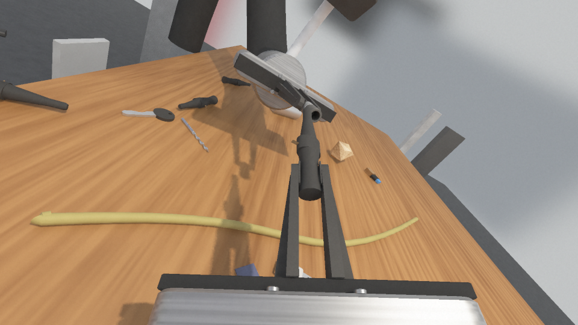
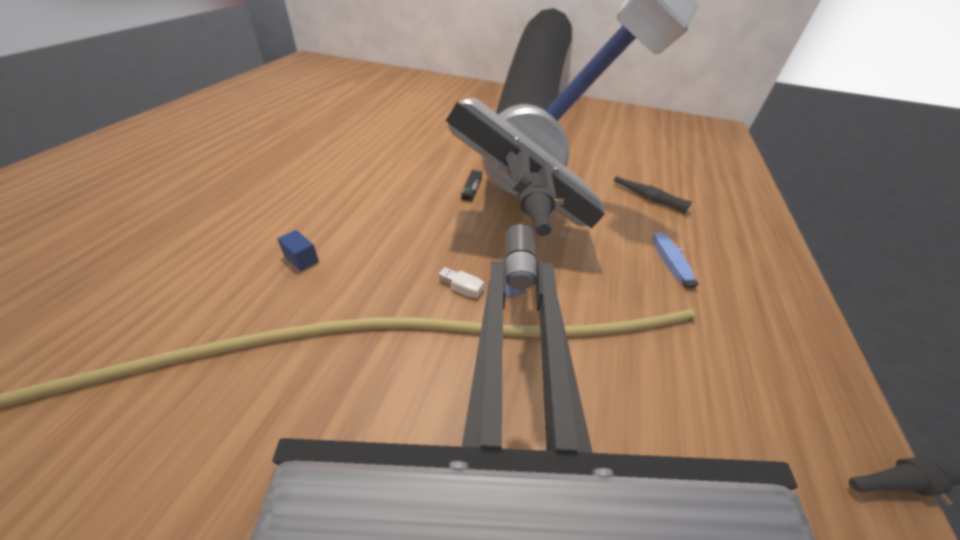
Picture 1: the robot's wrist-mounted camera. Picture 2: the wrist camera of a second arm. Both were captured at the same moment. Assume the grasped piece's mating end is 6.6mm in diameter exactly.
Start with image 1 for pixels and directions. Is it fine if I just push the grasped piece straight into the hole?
Not yet. Tilt the grasped piece's tail end 14° to the right and 21° toward the top of the picture, pivoting on its tip. Move the grasped piece 7.6 mm to the right and 5.8 mm toward the bottom of the picture. Then push it straight in.
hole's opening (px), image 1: [315, 115]
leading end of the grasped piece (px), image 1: [306, 109]
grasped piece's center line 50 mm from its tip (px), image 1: [308, 159]
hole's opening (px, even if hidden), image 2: [519, 234]
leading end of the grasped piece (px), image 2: [543, 230]
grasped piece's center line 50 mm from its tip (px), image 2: [535, 196]
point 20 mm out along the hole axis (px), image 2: [518, 200]
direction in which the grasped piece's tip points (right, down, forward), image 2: [-0.07, 0.44, -0.89]
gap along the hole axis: 1.7 mm
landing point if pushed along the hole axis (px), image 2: [544, 233]
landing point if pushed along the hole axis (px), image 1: [306, 109]
